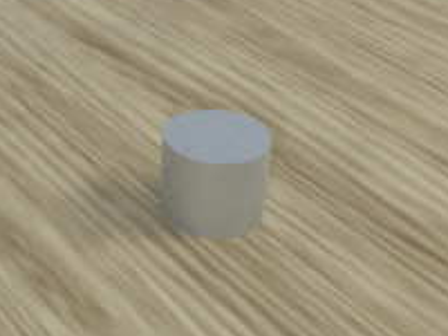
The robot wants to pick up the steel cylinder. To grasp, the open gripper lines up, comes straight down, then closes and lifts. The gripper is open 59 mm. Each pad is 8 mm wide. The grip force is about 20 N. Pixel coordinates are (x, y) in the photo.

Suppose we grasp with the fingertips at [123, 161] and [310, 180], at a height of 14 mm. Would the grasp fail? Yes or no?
No
